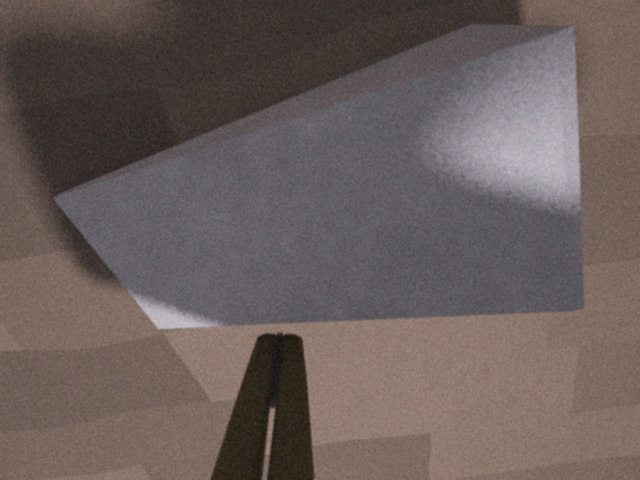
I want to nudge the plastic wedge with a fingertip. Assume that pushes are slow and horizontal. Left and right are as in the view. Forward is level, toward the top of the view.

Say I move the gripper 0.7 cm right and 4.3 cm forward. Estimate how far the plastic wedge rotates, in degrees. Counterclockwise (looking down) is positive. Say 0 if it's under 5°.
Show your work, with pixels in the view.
The push goes from (280, 339) to (302, 204).
In the view, it goes mostly up.
The center of mass is at (338, 207). Projected to the push's height, it's at (337, 199).
The push's line passes left of the center of mass.
Pushing up, left of the center of mass, turns it clockwise.
Answer: -26
